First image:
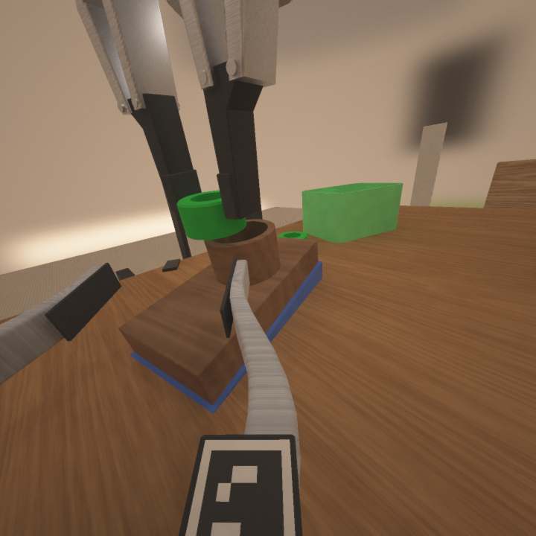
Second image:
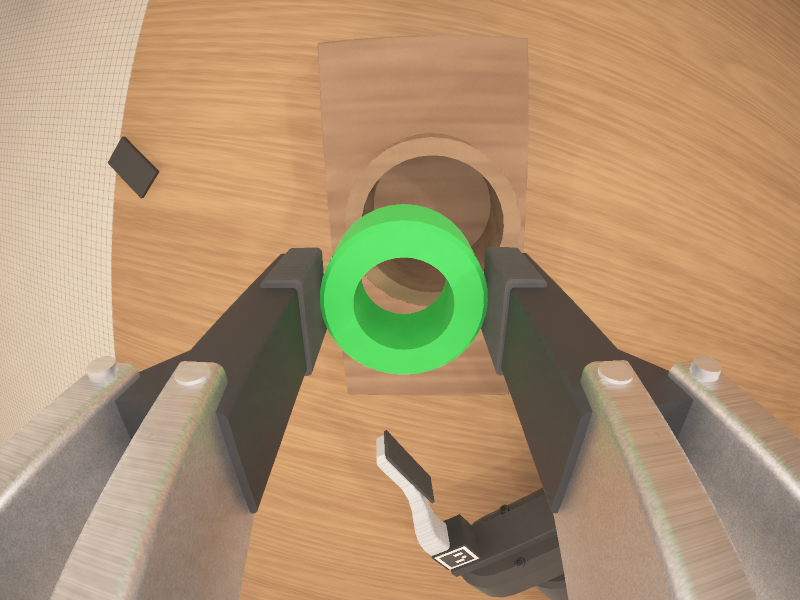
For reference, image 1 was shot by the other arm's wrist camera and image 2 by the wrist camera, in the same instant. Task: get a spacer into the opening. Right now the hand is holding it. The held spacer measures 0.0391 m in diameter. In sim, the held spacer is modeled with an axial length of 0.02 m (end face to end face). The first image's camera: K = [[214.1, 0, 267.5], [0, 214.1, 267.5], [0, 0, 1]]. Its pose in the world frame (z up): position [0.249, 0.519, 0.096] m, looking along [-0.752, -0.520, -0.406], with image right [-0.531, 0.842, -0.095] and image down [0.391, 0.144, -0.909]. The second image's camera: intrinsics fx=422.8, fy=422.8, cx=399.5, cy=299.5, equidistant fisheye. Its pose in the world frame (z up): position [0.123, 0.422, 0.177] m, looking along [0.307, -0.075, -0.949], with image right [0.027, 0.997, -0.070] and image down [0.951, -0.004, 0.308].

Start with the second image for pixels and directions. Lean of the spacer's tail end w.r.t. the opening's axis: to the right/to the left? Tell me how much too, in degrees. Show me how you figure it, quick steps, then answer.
Leading end at (403, 275)
10 mm back along its center line: (403, 289)
If it were straight, that would be at (401, 289)
The difference has a component of 2.3 px to the right
At about 4.01 px/mm, that's 2.3 / 4.01 = 0.6 mm
Its tail end leans asin(0.6 / 10) = 3° that way, so its leading end points to the left
=> Right, 3°
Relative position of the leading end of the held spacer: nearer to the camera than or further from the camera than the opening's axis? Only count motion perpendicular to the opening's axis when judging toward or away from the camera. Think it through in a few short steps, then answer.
The second image: leading end at (403, 275), opening at (432, 226)
The first image: leading end at (216, 227), opening at (239, 231)
Let g be the gap along the axis, d the offset away from the second image's camera, and s the offset to the right in the second image
s ≈ -6.8 mm
In the second image it looks 12.9 mm out along the axis: 0.26 g + 0.96 d + 0.11 s = 12.9
In the first image it looks 5.1 mm out along the axis: 0.95 g - 0.21 d - 0.24 s = 5.1
Solving: g = 6.4 mm, d = 12.5 mm
=> Further
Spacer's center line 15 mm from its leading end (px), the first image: (211, 204)
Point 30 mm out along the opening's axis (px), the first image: (228, 185)
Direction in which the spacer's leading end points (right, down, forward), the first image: [0.10, 0.85, 0.51]
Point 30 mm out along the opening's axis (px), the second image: (433, 263)
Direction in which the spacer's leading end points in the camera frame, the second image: [0.01, -0.40, 0.92]
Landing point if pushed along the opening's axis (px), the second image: (405, 266)
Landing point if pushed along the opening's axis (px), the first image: (219, 237)
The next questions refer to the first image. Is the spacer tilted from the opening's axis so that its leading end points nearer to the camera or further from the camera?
Further
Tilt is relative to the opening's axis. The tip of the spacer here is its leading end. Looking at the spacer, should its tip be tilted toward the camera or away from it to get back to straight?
toward
